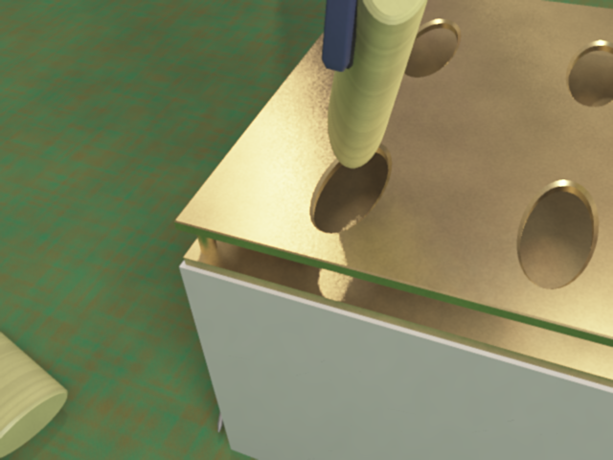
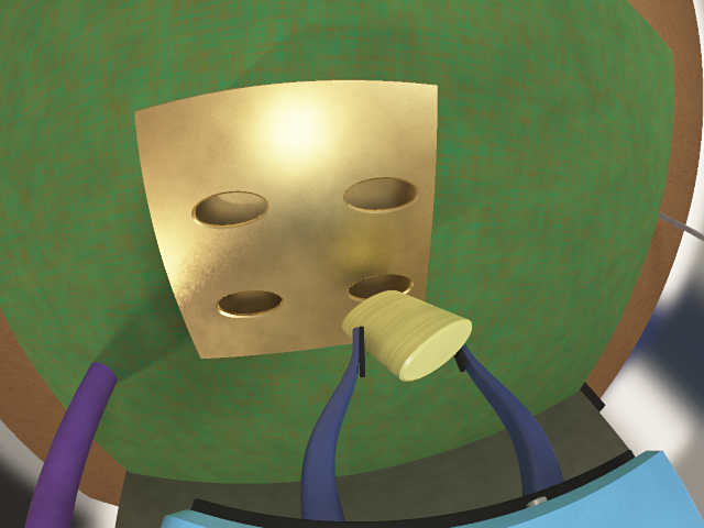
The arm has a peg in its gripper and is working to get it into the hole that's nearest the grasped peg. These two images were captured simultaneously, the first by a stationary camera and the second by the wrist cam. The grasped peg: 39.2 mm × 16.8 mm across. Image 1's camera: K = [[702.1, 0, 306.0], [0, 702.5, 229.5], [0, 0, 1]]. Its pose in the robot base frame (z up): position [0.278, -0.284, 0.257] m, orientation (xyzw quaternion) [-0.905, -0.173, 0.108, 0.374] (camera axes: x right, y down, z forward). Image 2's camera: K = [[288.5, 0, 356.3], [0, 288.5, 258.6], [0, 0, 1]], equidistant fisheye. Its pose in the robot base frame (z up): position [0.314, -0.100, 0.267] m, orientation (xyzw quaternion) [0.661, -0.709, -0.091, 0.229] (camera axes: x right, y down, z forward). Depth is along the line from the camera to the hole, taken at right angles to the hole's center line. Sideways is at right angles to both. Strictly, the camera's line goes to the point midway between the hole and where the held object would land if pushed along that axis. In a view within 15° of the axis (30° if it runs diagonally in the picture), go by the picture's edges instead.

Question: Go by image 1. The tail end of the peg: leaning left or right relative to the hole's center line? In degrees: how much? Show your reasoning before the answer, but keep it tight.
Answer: Leading end at [358, 110]
30 mm back along its center line: [376, 36]
If it were straight, that would be at [356, 9]
The difference has a component of 19.3 px right
At about 4.12 px/mm, that's 19.3 / 4.12 = 4.7 mm
Its tail end leans asin(4.7 / 30) = 9° that way, so its leading end points left
Answer: 9° right
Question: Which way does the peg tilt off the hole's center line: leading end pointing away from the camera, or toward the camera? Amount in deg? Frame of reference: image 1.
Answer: 20° away
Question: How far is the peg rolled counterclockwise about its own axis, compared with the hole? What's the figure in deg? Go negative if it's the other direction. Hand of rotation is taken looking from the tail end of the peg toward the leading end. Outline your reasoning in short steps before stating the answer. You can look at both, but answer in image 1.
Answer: Across its leading end, its midline runs from [332, 105] to [383, 114]
Matched to the hole, that would run from [334, 100] to [382, 120]
So it's rolled about 15° counterclockwise
Answer: 15
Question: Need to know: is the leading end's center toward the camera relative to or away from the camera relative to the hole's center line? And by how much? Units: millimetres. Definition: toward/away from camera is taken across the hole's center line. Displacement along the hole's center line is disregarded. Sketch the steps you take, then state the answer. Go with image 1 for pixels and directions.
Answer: Image 1: leading end at [358, 110], hole at [351, 184]
Image 2: leading end at [371, 310], hole at [381, 288]
Let g be the gap along the axis, d the offset away from image 1's camera, and s the offset to the right in image 1
s ≈ 2.2 mm
In image 1 it looks 20.4 mm out along the axis: 0.76 g + 0.65 d = 20.4
In image 2 it looks -10.2 mm across the axis (right is positive): -1.0 d + 0.06 s = -10.2
Solving: g = 18.0 mm, d = 10.3 mm
Answer: 10.3 mm away
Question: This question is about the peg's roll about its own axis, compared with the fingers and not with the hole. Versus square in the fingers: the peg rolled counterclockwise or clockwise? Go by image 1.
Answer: counterclockwise
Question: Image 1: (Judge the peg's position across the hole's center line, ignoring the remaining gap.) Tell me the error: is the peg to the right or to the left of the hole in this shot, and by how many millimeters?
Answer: To the right, 2.2 millimeters
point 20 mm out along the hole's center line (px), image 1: [350, 127]
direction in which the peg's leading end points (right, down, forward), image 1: [-0.08, 0.43, 0.90]
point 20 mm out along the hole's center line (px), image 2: [391, 307]
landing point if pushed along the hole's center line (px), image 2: [364, 293]
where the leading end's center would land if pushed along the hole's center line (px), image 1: [359, 161]
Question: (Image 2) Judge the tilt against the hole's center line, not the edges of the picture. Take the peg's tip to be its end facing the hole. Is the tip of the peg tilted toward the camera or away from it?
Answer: away
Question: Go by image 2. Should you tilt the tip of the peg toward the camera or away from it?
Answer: toward
